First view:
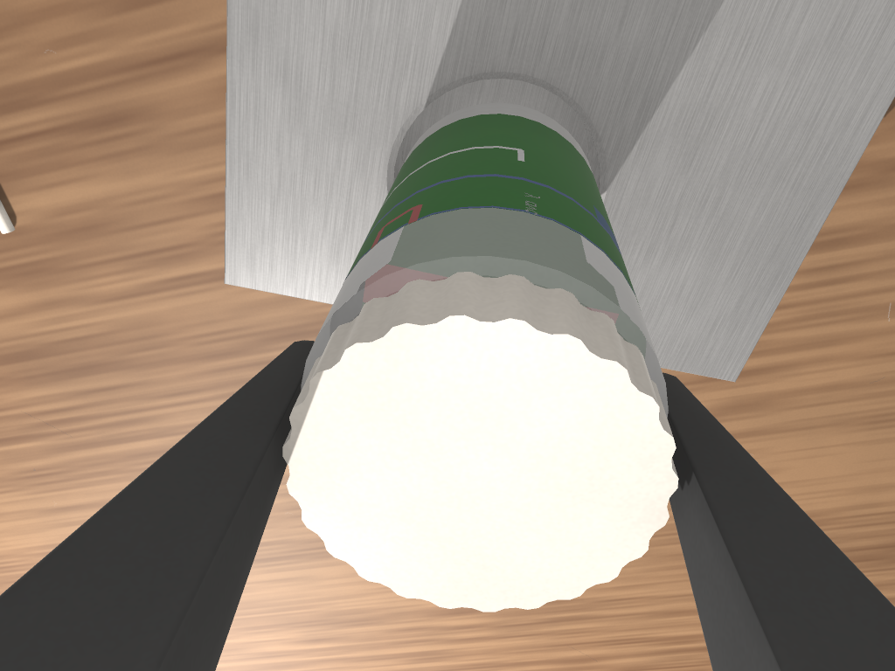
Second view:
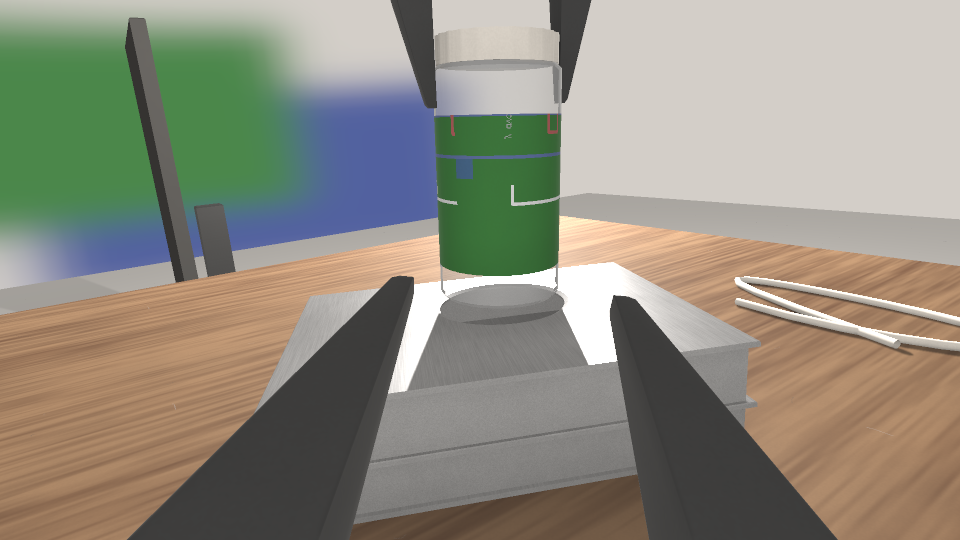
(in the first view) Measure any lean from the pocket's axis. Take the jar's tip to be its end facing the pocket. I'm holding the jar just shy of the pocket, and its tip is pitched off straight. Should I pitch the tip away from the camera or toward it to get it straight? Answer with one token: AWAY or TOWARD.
TOWARD
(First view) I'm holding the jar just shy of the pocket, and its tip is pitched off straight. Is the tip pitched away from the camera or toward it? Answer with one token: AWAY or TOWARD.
AWAY
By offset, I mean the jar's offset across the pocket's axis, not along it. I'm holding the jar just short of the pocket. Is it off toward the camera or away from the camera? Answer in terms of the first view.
It's off away from the camera.
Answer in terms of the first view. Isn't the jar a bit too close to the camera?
No
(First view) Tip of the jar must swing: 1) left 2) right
1
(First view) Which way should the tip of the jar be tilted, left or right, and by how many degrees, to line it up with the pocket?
Left, 2 degrees
